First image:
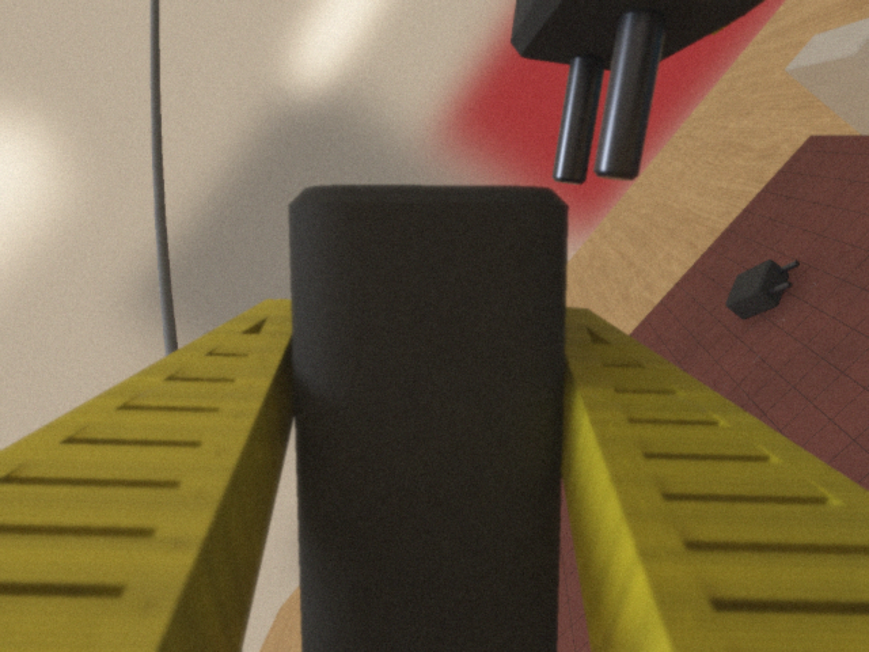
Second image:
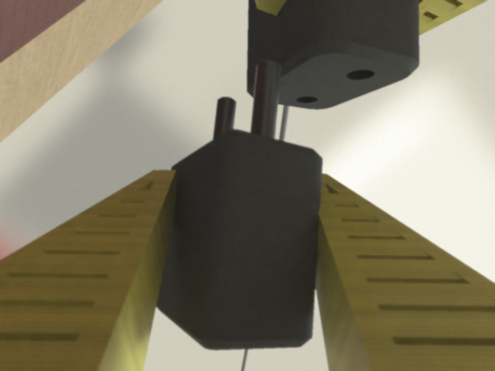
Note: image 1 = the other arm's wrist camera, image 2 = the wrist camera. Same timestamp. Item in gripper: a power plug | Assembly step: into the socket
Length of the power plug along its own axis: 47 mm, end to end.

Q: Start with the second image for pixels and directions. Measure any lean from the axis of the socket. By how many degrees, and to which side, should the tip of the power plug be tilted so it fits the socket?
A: 4° to the left
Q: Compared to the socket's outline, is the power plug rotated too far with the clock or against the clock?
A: with
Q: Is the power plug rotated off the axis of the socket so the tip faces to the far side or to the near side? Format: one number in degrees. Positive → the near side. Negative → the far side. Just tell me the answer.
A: -8
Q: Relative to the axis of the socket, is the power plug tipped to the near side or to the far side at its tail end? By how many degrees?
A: 8° to the near side
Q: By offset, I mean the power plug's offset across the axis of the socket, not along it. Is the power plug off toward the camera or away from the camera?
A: toward the camera
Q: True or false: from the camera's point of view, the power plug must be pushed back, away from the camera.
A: True
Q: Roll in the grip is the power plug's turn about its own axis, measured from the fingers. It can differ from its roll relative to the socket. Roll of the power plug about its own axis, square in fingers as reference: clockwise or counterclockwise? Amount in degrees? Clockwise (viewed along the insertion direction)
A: 25° clockwise
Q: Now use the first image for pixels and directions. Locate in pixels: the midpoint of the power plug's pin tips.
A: (588, 181)
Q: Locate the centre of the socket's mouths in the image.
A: (406, 198)
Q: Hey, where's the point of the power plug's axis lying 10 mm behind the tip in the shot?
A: (604, 89)
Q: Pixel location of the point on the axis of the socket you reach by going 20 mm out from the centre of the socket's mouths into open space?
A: (405, 9)
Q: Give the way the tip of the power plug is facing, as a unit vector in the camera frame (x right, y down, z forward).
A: [-0.12, 0.97, 0.19]
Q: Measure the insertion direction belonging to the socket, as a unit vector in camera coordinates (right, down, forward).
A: [0.00, 0.99, 0.13]
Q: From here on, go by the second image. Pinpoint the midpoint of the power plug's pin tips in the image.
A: (245, 84)
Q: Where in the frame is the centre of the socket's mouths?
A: (330, 88)
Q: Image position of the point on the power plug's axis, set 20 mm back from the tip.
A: (235, 180)
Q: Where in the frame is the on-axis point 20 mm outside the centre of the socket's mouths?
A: (330, 177)
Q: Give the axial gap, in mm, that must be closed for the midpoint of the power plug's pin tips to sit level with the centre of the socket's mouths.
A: 2 mm
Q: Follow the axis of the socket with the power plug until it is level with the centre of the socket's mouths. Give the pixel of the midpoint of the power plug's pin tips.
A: (245, 73)
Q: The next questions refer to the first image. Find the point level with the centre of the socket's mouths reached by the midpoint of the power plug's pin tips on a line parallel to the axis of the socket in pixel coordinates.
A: (587, 200)
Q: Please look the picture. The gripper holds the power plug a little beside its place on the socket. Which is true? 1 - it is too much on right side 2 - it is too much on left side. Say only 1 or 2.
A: 1
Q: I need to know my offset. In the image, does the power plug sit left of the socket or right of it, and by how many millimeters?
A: Right of it, 20 mm
